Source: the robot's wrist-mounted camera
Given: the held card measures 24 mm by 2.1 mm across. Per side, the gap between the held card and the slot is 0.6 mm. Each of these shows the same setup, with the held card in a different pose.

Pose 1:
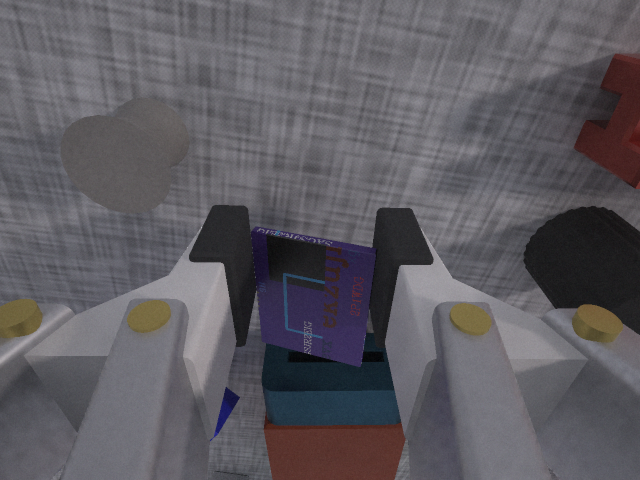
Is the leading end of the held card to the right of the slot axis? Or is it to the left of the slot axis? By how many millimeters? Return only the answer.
left, 6.3 mm
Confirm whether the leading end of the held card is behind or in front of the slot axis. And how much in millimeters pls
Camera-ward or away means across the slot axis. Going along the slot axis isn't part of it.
in front, 6.2 mm
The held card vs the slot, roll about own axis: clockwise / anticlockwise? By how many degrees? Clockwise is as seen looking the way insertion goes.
clockwise, 17°
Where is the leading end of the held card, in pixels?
[311, 351]
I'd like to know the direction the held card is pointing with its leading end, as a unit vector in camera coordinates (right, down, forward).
[-0.02, 0.82, 0.57]

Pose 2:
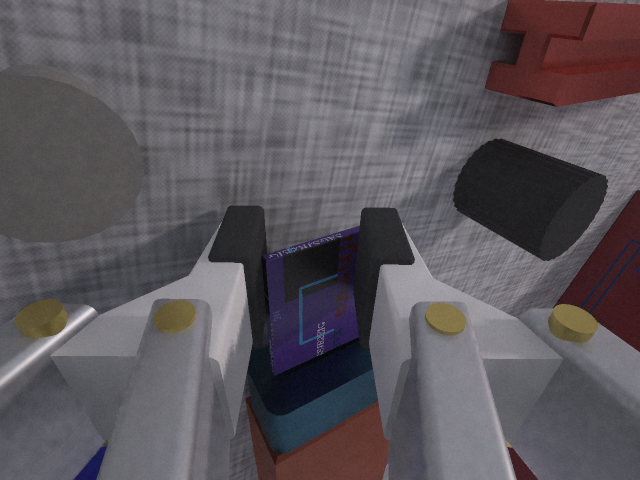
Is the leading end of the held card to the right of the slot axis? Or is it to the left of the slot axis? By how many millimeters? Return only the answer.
left, 1.8 mm
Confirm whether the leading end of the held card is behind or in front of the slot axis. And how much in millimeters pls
in front, 1.8 mm
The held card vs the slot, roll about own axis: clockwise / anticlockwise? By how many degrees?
0°
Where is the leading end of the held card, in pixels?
[319, 351]
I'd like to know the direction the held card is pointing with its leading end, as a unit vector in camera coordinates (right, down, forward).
[-0.02, 0.82, 0.57]

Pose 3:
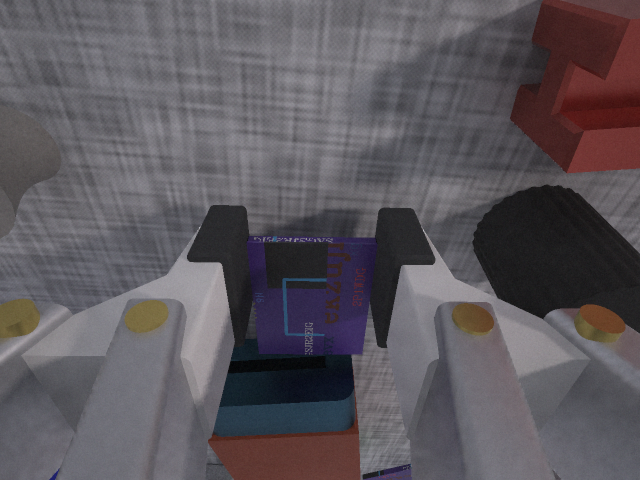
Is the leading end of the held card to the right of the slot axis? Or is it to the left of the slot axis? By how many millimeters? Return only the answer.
right, 9.1 mm
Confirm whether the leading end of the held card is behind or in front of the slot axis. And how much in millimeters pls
in front, 2.6 mm
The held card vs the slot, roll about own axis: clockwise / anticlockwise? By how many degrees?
0°
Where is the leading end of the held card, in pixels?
[310, 351]
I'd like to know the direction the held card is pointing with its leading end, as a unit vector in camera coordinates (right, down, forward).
[-0.02, 0.82, 0.57]

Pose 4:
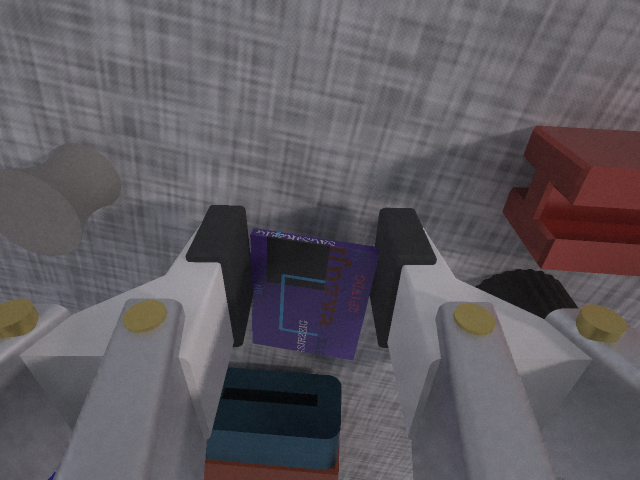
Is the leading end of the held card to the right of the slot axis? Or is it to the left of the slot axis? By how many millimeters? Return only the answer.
right, 8.9 mm
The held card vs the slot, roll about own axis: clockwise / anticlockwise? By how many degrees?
clockwise, 3°
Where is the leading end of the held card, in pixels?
[303, 348]
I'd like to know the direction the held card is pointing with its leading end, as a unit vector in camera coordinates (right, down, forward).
[-0.10, 0.80, 0.59]
